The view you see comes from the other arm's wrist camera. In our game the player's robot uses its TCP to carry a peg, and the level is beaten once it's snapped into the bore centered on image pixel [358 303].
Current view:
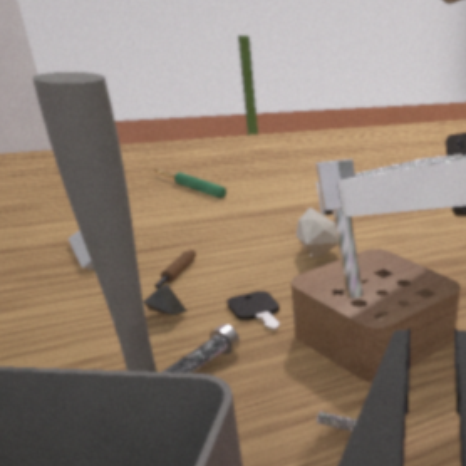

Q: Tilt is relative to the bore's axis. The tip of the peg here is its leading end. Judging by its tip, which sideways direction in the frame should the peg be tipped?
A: Left
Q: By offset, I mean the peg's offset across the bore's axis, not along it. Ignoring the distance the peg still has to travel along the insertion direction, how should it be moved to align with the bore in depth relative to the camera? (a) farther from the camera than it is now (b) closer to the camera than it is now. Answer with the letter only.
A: a
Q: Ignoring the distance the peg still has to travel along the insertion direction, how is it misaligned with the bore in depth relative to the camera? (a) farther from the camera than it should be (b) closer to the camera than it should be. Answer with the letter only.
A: b
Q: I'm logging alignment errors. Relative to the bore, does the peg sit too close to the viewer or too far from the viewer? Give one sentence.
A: It sits too close to the viewer.
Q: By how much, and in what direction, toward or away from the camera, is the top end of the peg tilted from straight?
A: 16° away from the camera
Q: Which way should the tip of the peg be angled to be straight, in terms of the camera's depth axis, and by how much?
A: Away from the camera, 16°
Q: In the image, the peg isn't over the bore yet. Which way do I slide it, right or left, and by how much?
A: Right, 1.9 mm
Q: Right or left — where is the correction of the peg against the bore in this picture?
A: Right
